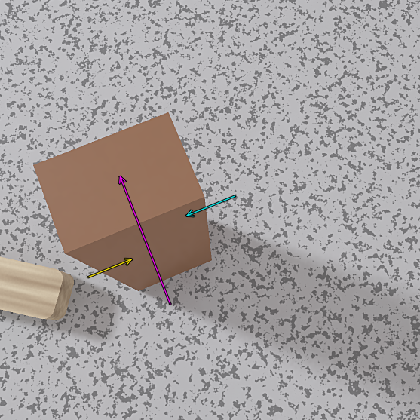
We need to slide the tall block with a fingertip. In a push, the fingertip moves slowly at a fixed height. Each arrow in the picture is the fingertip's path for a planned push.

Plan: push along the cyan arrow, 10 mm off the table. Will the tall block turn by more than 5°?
Yes.
